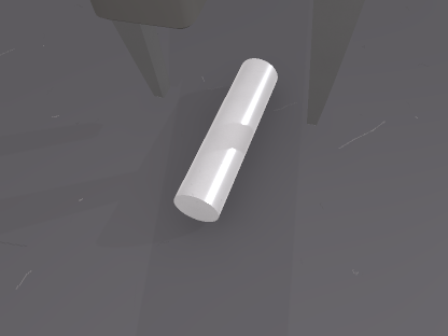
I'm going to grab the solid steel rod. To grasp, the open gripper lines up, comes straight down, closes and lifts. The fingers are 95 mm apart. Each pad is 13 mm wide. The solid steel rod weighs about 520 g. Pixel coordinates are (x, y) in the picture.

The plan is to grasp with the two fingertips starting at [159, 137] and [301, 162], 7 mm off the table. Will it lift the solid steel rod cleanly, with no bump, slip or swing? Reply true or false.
true
